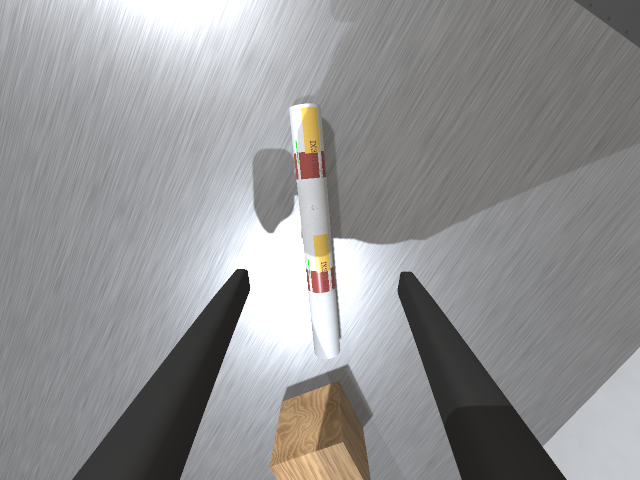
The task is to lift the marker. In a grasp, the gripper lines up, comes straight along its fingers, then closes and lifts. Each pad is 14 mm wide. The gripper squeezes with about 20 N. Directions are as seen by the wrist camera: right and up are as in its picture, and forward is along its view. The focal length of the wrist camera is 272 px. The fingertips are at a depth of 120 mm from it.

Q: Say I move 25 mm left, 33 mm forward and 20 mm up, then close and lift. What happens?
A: It's held firmly, and lifts cleanly.
